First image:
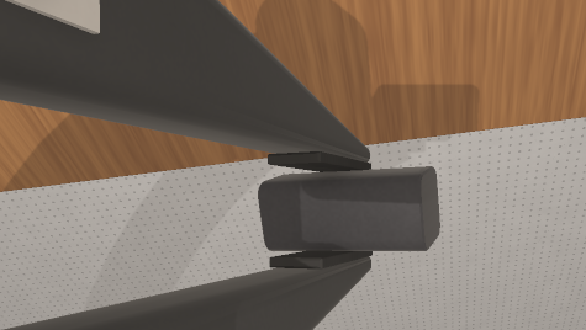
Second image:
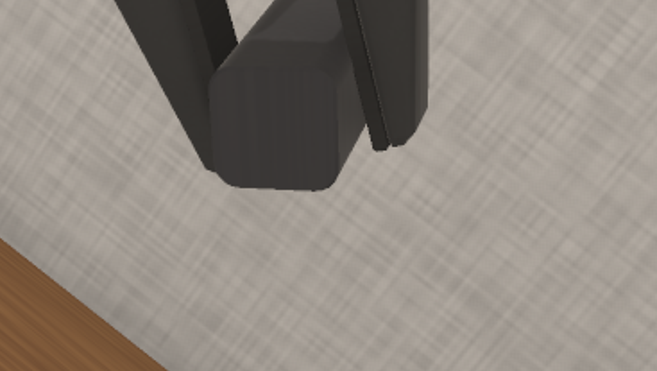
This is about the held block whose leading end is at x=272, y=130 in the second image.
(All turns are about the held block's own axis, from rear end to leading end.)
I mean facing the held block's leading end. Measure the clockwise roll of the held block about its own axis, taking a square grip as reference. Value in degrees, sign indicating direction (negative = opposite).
13
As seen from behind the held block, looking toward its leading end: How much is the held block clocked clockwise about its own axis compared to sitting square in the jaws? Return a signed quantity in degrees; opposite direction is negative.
-13
